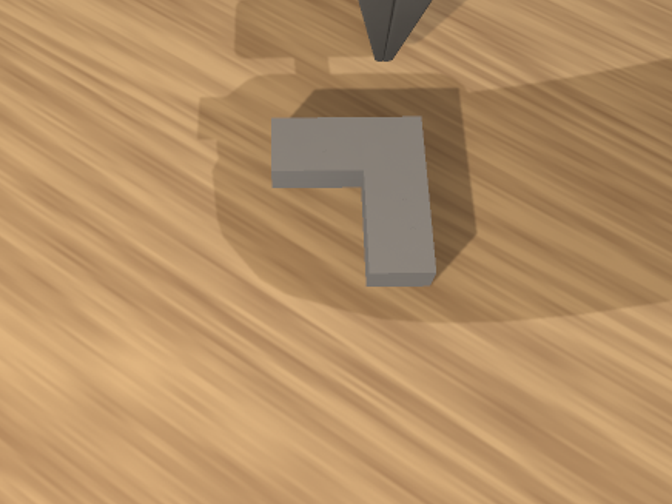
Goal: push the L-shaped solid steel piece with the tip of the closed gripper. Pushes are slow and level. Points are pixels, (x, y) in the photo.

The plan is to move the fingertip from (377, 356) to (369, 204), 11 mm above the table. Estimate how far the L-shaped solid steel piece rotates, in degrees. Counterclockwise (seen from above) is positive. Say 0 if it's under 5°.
0
